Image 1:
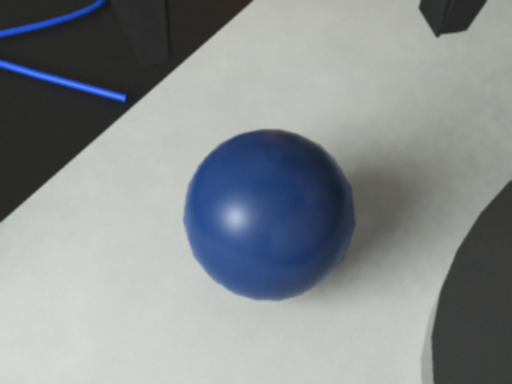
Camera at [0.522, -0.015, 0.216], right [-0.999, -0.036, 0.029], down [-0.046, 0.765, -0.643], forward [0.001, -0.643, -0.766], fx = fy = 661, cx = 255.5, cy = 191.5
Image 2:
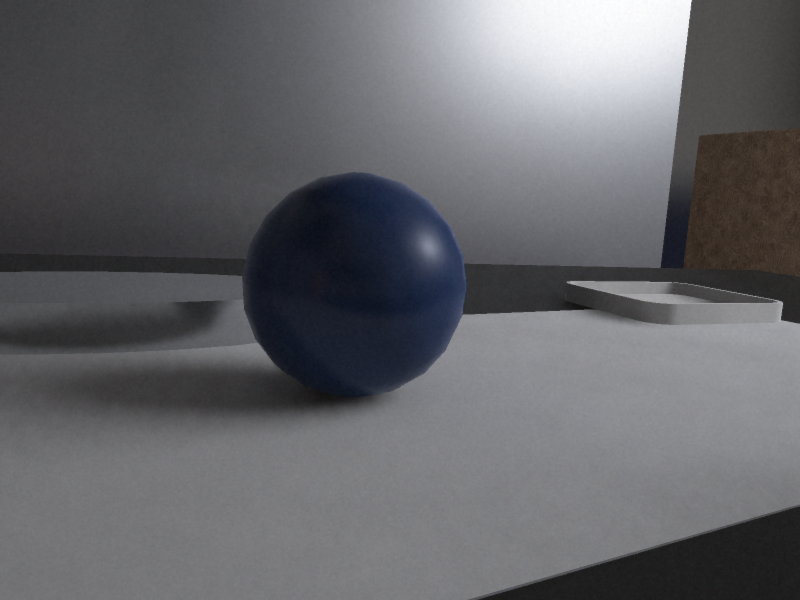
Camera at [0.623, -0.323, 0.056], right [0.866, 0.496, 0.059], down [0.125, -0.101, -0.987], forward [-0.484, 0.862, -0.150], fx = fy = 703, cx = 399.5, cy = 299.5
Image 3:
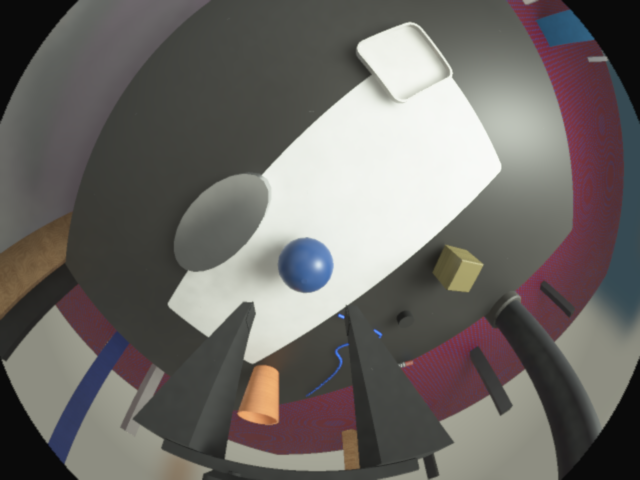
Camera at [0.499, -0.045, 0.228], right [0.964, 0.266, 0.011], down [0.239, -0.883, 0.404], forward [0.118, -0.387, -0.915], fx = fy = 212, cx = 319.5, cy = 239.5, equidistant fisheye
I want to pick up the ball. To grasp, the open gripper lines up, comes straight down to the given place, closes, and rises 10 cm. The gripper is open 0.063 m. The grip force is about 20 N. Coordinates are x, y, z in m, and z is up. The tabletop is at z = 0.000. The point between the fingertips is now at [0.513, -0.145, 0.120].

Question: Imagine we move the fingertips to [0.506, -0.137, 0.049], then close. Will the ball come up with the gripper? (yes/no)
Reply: no

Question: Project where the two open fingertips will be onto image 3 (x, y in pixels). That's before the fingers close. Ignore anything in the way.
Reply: [266, 249] and [332, 251]

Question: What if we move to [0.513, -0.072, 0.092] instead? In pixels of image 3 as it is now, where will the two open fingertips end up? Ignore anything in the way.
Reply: [279, 197] and [373, 200]

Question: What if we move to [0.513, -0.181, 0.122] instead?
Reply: [251, 339] and [329, 343]
